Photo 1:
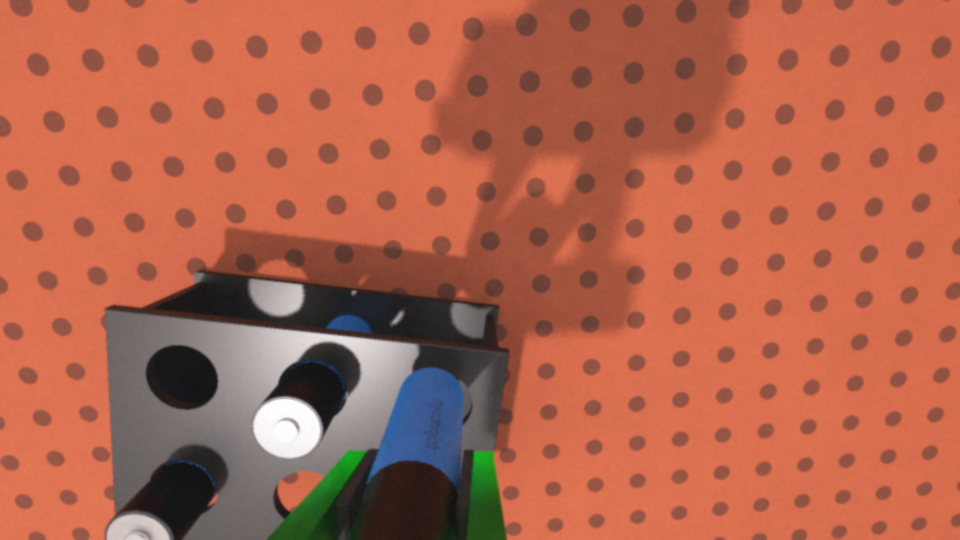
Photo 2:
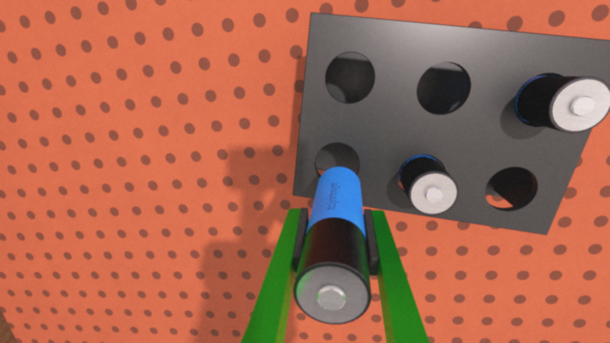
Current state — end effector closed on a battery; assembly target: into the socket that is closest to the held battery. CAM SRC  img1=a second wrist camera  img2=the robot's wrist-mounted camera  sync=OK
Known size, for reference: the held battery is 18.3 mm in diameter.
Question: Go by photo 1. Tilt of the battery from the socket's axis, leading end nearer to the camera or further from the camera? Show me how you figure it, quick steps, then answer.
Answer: If it were straight, the battery would be seen about 29° from end-on
It's seen about 27° from end-on
Its rear end leans 29 - 27 = 2° nearer to the camera, so its leading end points further from the camera
=> further

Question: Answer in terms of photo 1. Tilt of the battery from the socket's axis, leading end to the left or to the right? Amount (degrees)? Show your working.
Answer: Leading end at (431, 397)
50 mm back along its center line: (406, 526)
If it were straight, that would be at (410, 535)
The difference has a component of 5.2 px to the left
At about 5.67 px/mm, that's 5.2 / 5.67 = 0.9 mm
Its rear end leans asin(0.9 / 50) = 1° that way, so its leading end points to the right
=> right, 1°

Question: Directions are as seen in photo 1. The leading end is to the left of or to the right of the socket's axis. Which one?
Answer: left

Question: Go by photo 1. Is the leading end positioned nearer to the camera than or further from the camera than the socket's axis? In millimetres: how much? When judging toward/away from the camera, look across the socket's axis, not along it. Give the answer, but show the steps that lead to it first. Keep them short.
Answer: Photo 1: leading end at (431, 397), socket at (438, 404)
Photo 2: leading end at (339, 186), socket at (337, 164)
Let g be the gap along the axis, d the offset away from photo 1's camera, and s the offset to the right in photo 1
s ≈ -2.4 mm
In photo 1 it looks -1.6 mm out along the axis: 0.49 g + 0.87 d + 0.01 s = -1.6
In photo 2 it looks 9.2 mm out along the axis: 0.29 g - 0.96 d = 9.2
Solving: g = 9.0 mm, d = -6.9 mm
=> nearer, 6.9 mm
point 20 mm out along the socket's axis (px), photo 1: (434, 442)
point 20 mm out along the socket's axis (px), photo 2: (334, 179)
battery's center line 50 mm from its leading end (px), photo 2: (334, 256)
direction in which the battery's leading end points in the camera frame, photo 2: [0.13, -0.35, 0.93]
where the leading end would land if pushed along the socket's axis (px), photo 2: (339, 179)
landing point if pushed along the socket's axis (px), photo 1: (433, 382)

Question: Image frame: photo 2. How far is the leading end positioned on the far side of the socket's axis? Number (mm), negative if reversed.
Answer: 6.9

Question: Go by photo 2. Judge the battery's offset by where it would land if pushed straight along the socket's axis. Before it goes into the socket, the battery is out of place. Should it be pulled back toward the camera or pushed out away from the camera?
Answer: Pulled back
